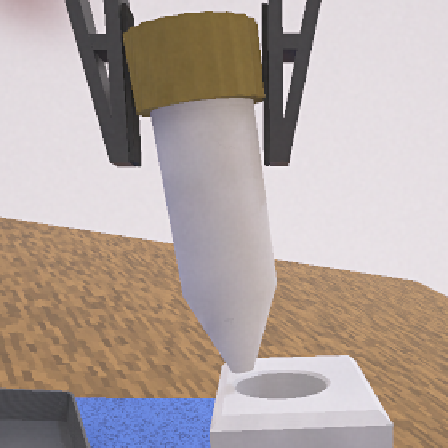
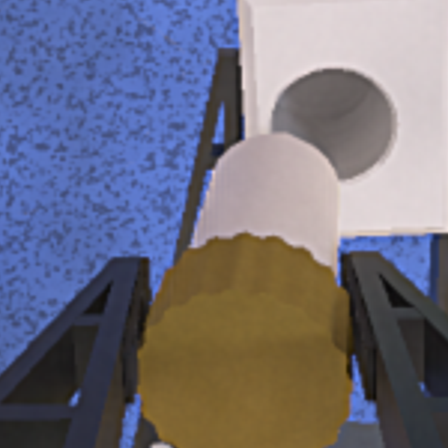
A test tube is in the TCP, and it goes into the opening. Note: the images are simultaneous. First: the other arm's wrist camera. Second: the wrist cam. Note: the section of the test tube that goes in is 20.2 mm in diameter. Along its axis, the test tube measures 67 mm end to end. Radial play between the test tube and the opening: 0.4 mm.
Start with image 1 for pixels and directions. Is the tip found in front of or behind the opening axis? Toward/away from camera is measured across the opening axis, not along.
In front

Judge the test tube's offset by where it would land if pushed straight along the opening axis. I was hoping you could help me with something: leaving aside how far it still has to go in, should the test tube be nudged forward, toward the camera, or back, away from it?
back

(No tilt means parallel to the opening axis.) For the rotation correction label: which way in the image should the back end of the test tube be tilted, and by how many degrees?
Right, 6°

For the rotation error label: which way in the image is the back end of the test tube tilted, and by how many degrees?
Left, 6°

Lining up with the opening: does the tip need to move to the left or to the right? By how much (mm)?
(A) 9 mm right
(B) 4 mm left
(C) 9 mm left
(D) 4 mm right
A

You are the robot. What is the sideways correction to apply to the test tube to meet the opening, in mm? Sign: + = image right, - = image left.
+9 mm

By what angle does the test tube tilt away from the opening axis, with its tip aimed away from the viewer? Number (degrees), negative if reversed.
1

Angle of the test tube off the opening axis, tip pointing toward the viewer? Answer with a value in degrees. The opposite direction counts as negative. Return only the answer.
-1
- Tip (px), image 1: [242, 369]
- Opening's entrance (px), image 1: [281, 383]
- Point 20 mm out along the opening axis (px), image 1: [278, 295]
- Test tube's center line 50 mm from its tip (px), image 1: [205, 128]
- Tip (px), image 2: [282, 146]
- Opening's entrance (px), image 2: [331, 127]
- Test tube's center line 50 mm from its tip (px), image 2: [255, 305]
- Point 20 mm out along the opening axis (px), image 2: [341, 176]
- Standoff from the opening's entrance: 4 mm
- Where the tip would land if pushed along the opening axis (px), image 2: [281, 137]
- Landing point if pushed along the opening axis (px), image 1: [243, 386]

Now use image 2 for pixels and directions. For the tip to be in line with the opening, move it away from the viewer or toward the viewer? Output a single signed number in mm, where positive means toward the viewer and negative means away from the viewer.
1
